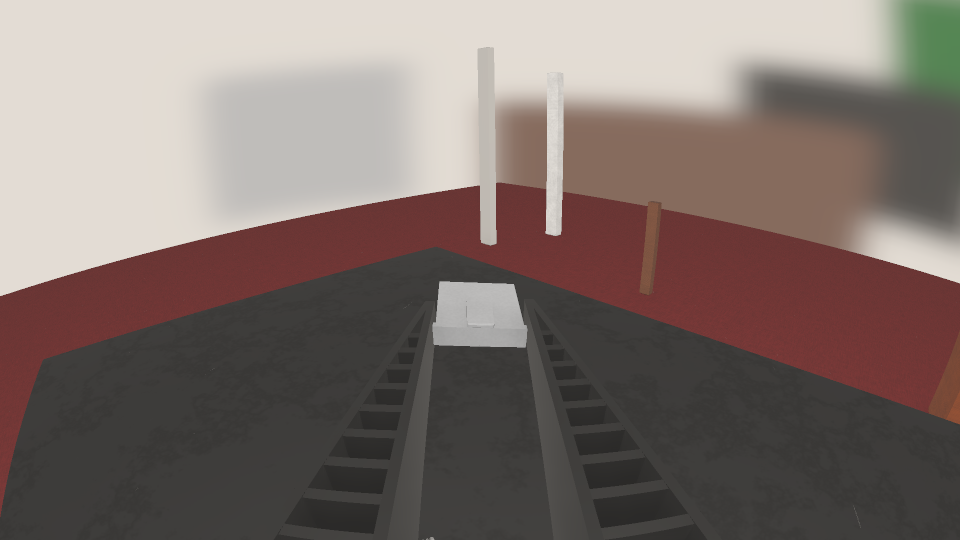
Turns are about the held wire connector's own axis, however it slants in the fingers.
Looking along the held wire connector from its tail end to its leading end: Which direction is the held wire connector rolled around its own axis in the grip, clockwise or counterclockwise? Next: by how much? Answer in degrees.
clockwise, 4°
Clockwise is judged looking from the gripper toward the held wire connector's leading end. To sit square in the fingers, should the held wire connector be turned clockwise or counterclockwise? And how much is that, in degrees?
counterclockwise, 4°
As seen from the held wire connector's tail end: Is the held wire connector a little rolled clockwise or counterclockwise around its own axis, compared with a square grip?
clockwise
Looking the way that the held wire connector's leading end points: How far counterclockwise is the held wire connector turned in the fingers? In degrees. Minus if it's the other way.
-4
